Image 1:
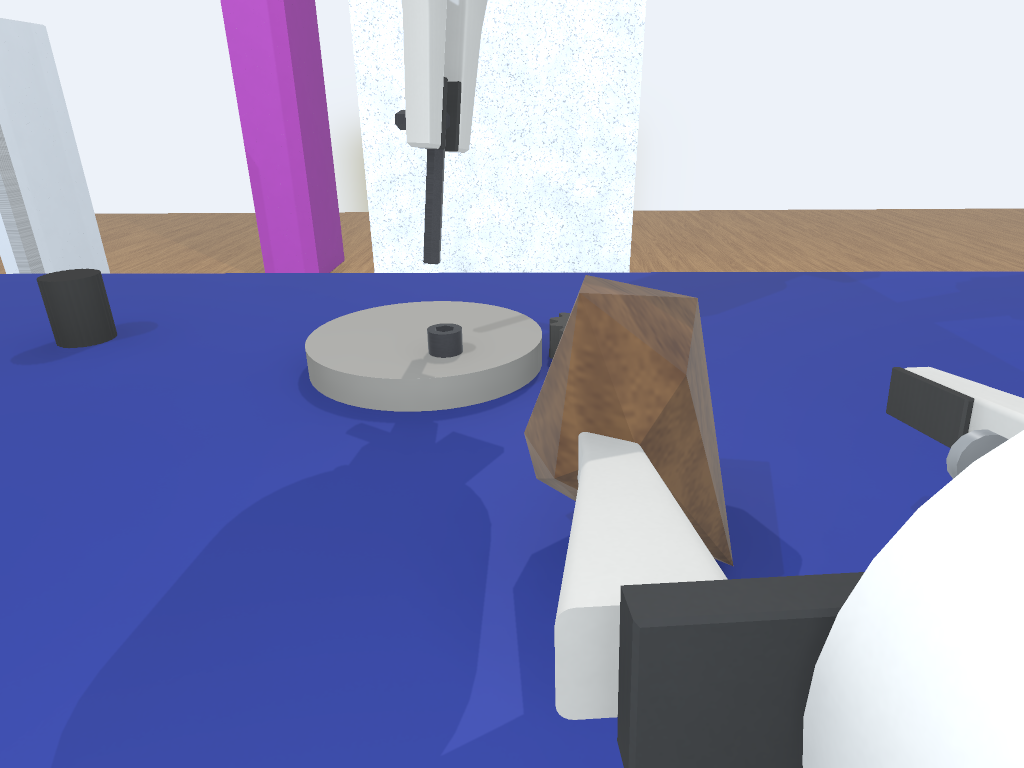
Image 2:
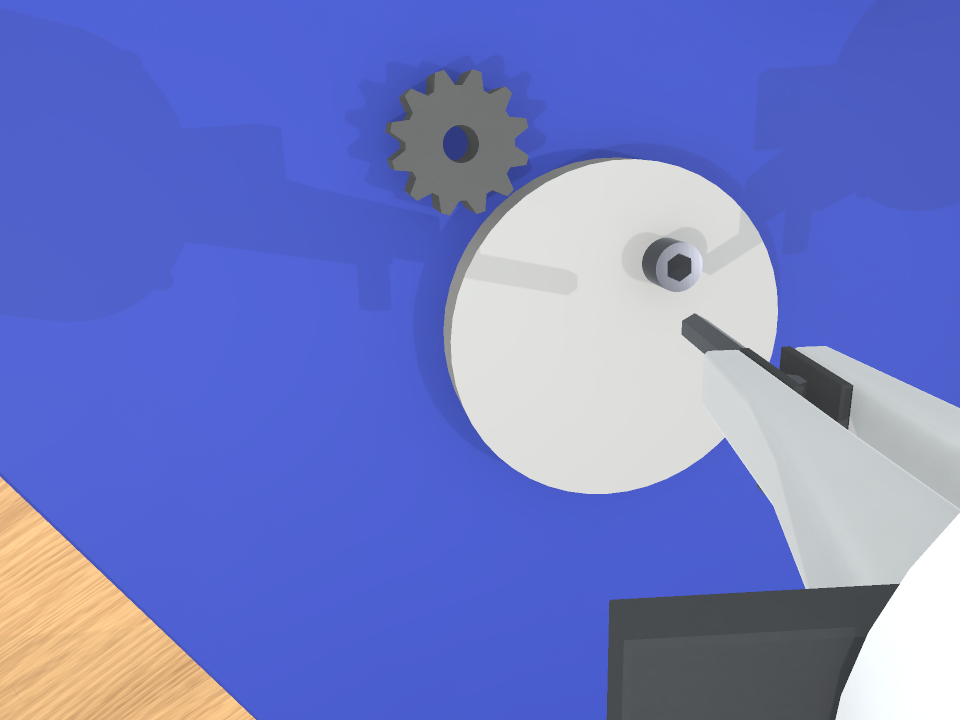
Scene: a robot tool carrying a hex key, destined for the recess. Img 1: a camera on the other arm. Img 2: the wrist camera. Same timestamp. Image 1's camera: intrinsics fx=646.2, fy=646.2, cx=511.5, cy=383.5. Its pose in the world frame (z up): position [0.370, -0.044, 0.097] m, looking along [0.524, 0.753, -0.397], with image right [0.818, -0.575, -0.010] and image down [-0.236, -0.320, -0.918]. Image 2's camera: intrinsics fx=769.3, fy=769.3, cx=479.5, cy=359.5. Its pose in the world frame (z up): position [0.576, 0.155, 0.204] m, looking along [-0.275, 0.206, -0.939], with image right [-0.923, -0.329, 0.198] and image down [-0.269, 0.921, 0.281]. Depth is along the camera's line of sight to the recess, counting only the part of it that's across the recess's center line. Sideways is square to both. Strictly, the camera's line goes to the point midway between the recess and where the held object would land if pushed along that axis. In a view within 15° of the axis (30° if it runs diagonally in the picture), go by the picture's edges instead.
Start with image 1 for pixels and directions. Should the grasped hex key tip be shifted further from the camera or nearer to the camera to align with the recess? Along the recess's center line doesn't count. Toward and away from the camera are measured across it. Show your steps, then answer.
Image 1: tip at (431, 263), recess at (444, 328)
Image 2: tip at (693, 326), recess at (679, 267)
Let g be the gap along the axis, d the offset away from image 1's camera, and s the offset to the right in image 1
s ≈ -3.3 mm
In image 1 it looks 24.4 mm out along the axis: 0.95 g + 0.31 d = 24.4
In image 2 it looks 11.5 mm across the axis (down is positive): 0.89 d - 0.45 s = 11.5
Solving: g = 22.0 mm, d = 11.3 mm
Answer: Nearer
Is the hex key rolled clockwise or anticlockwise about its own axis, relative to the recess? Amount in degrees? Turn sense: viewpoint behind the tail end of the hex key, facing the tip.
Clockwise, 4°
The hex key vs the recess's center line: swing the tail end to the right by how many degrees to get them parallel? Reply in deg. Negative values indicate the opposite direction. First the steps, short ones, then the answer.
Tip at (431, 263)
30 mm back along its center line: (435, 178)
If it were straight, that would be at (426, 179)
The difference has a component of 8.4 px to the right
At about 2.83 px/mm, that's 8.4 / 2.83 = 3.0 mm
Its tail end leans asin(3.0 / 30) = 6° that way, so its tip points to the left
Answer: -6
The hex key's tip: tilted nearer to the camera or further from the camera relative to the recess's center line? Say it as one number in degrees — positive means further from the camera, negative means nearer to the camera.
-6
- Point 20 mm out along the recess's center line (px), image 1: (441, 275)
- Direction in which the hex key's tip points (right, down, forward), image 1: [-0.07, 0.96, 0.28]
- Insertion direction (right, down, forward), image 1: [0.01, 0.92, 0.40]
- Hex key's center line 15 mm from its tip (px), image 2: (715, 343)
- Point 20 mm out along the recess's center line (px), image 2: (717, 281)
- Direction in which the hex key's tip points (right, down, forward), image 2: [-0.05, -0.29, 0.96]
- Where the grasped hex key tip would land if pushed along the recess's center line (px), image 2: (654, 306)
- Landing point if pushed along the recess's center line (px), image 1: (435, 319)
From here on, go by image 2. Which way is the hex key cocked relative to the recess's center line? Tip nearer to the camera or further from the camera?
Further
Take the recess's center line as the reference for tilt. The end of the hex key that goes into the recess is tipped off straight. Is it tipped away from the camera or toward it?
away
